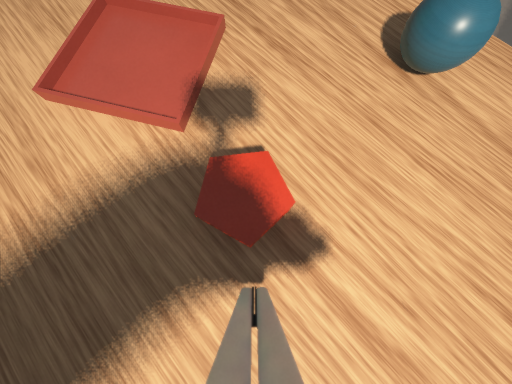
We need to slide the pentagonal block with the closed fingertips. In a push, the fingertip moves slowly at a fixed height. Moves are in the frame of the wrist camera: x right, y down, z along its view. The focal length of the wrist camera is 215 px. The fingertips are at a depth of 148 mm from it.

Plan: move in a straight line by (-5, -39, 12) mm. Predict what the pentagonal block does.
It slides along with almost no turn.

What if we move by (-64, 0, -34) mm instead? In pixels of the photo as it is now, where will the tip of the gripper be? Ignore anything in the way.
(131, 322)

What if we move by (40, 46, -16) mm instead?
(318, 378)

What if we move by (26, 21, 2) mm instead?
(291, 321)

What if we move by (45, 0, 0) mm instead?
(320, 292)
